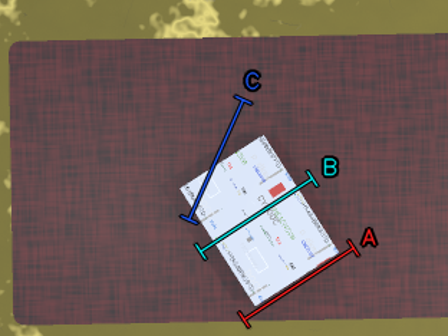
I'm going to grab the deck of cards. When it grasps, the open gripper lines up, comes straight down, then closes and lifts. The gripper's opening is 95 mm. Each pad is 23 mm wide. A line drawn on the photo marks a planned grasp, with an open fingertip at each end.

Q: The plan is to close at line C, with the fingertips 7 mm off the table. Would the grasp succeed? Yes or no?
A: No
